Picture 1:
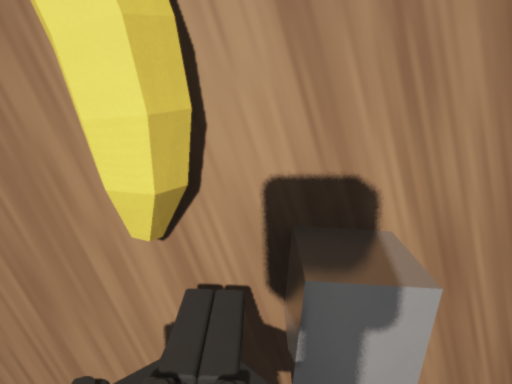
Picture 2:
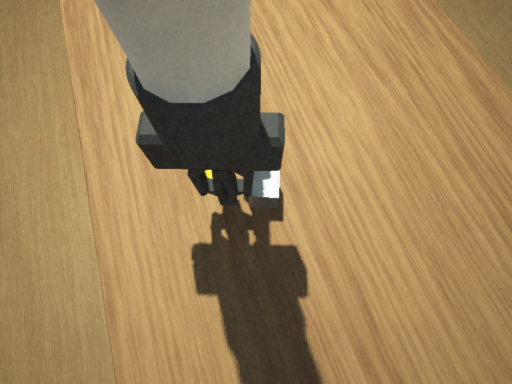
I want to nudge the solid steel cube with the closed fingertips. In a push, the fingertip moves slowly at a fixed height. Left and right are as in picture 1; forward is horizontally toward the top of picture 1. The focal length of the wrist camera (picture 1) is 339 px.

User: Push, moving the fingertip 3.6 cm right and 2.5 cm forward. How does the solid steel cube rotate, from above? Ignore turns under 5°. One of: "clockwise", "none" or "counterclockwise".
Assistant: clockwise

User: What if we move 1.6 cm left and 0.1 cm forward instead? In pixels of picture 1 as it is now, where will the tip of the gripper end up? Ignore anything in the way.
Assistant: (162, 308)

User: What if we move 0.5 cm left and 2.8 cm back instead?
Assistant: (203, 379)

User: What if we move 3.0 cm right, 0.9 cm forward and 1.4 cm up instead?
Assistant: (319, 317)
